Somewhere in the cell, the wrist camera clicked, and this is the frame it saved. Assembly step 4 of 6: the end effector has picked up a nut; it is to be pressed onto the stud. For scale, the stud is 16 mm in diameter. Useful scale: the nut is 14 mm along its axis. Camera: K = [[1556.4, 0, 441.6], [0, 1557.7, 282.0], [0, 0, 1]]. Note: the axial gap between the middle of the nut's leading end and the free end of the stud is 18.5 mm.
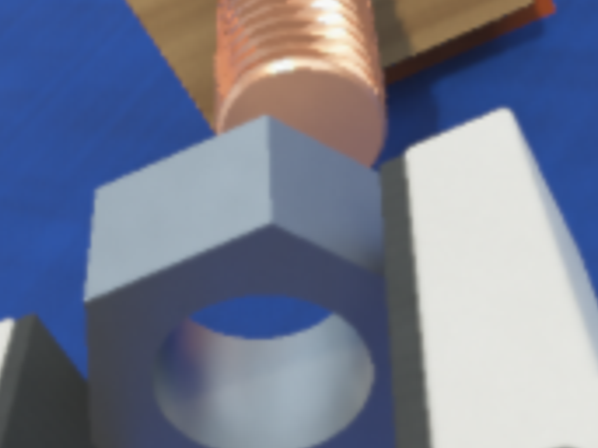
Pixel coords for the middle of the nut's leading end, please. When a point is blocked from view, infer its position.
[260, 264]
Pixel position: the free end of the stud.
[302, 135]
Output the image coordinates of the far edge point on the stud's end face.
[304, 199]
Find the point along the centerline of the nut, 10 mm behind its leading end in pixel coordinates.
[262, 346]
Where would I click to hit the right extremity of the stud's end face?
[382, 132]
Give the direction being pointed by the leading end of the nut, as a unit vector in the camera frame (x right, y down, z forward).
[-0.11, -0.64, 0.76]
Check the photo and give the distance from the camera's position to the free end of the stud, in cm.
14.3 cm
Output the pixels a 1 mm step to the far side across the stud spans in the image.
9.1
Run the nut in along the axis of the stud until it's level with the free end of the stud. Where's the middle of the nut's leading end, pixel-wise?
[256, 135]
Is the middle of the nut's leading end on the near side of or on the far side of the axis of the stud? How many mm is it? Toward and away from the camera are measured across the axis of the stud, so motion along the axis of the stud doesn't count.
0.1 mm to the near side
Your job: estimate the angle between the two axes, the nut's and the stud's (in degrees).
0
